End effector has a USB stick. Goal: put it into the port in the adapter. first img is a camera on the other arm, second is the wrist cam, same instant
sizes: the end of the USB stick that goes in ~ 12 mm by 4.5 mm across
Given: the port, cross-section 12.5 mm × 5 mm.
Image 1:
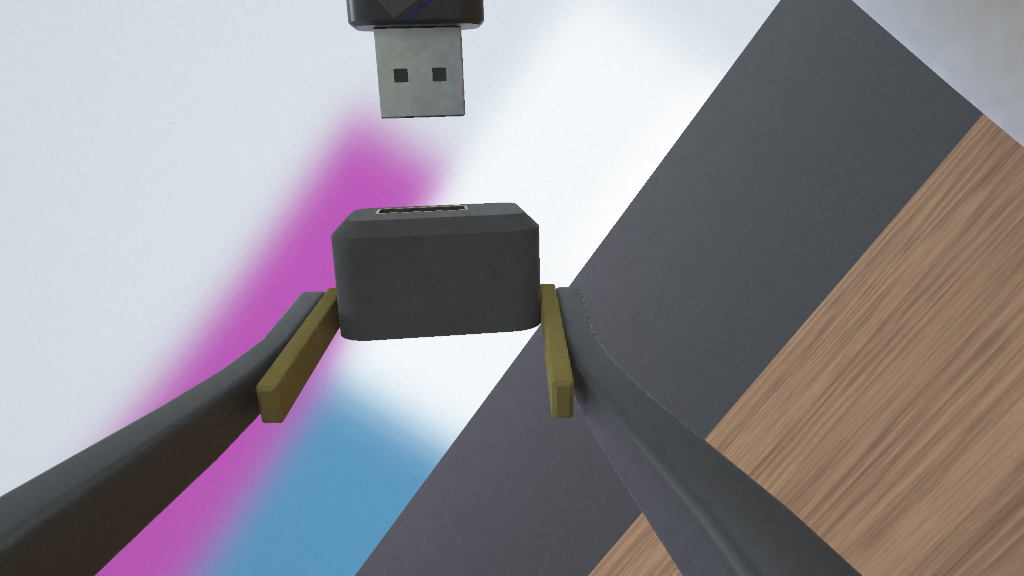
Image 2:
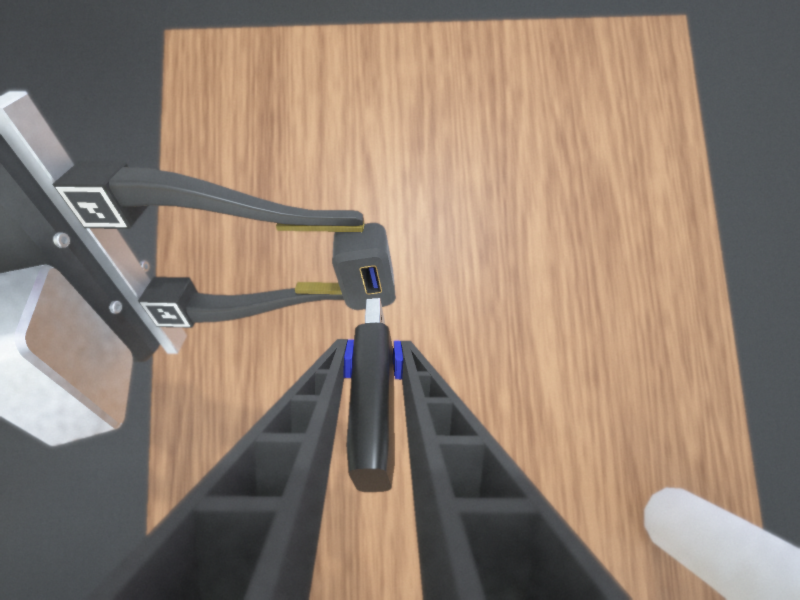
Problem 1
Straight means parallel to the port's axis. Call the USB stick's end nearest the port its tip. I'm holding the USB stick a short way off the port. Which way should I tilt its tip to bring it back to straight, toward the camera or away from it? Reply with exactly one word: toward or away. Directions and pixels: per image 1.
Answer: toward
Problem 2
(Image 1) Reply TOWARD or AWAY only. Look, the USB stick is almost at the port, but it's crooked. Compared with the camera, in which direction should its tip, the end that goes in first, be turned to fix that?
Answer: TOWARD
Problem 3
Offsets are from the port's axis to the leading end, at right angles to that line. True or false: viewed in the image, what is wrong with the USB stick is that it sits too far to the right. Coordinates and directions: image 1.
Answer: True
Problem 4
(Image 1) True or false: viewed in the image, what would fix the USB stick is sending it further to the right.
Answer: False
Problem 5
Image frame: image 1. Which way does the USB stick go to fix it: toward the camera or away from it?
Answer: Toward the camera, 1.0 mm.
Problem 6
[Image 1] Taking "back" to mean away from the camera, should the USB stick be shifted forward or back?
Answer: forward
